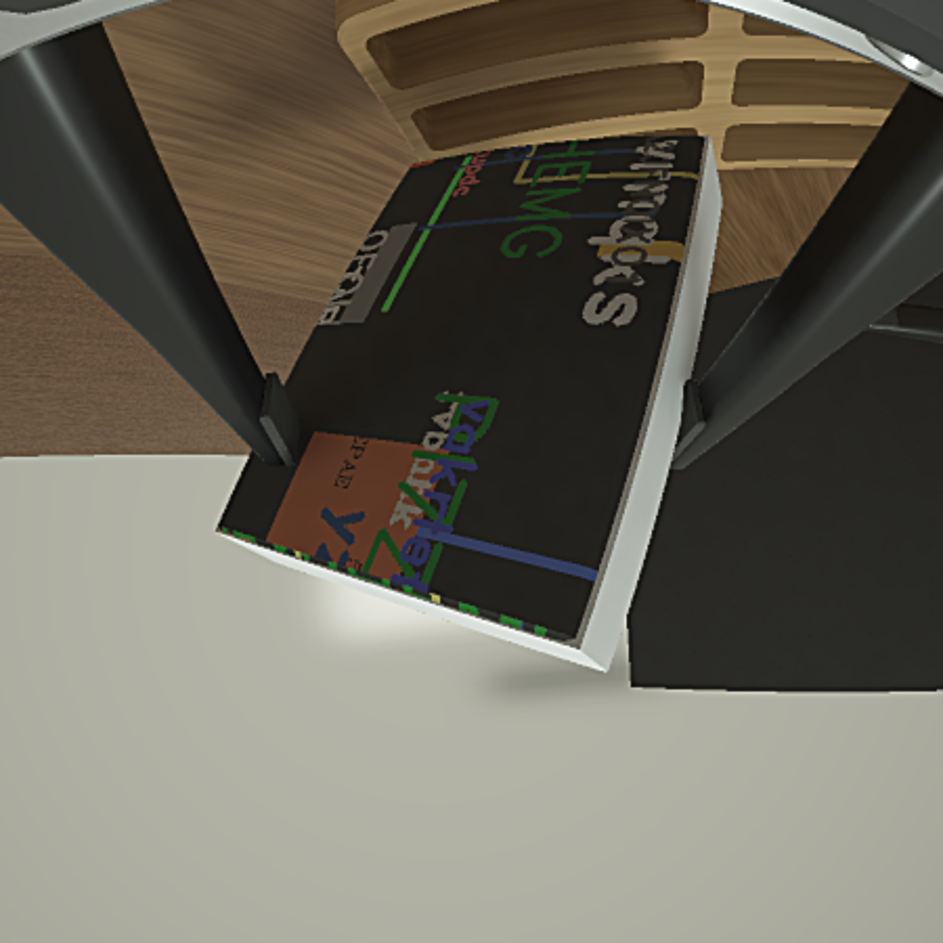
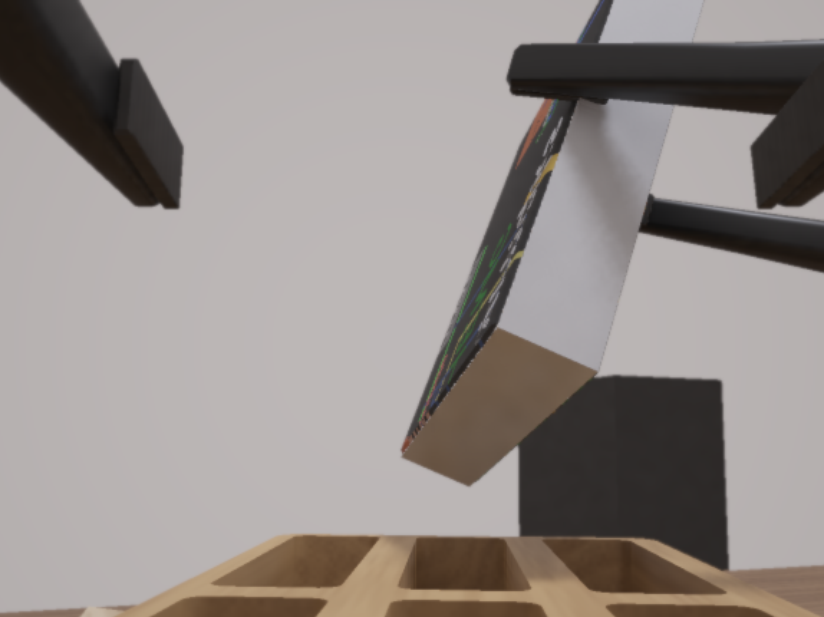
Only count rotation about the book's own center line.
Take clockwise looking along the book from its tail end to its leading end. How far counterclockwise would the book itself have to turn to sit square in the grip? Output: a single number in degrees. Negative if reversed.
-29
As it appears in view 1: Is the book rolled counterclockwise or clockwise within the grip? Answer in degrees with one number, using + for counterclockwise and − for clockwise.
29
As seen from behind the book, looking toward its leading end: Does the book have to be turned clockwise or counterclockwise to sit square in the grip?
Clockwise
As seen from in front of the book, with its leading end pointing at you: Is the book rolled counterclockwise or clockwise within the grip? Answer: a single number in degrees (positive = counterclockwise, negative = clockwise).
-29
